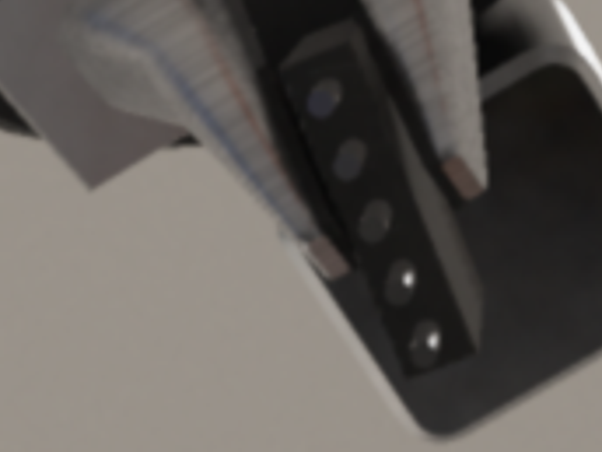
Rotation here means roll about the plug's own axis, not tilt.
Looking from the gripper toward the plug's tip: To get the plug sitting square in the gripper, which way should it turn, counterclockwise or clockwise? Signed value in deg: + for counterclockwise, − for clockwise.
-9
